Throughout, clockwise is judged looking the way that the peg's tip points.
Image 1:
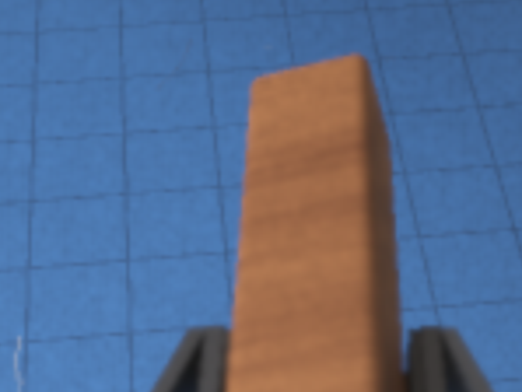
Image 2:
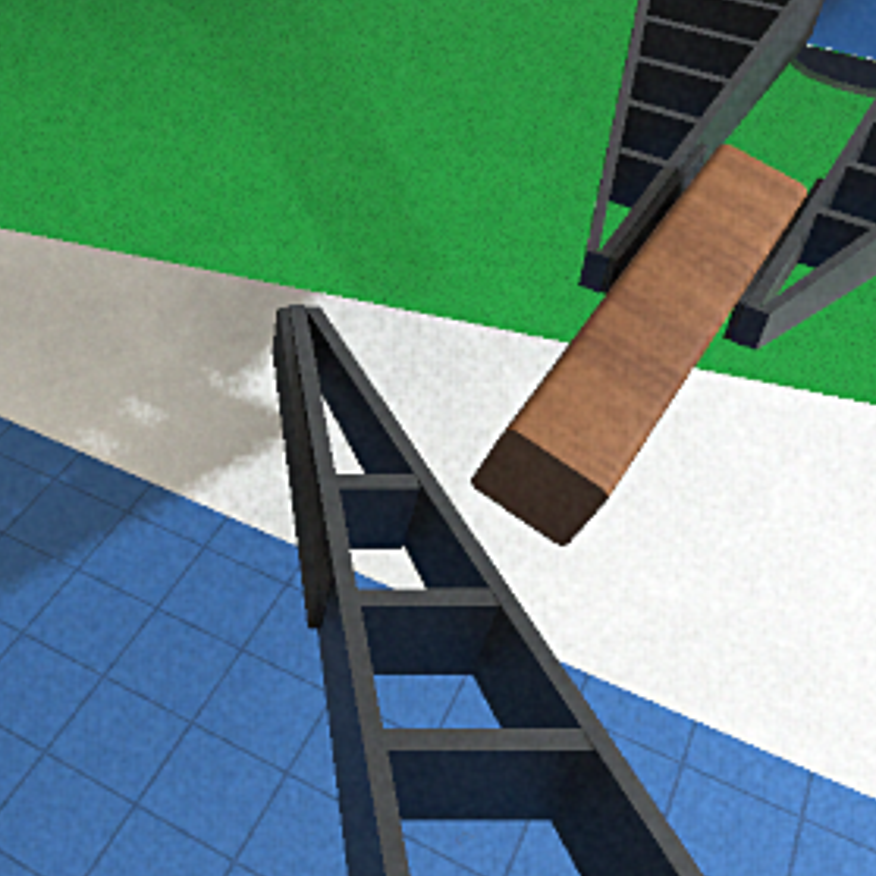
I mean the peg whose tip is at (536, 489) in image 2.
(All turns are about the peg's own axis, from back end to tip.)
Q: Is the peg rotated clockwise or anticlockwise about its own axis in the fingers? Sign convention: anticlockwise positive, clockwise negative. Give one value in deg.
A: 15
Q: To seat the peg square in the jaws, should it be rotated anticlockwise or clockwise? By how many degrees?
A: Clockwise, 15°
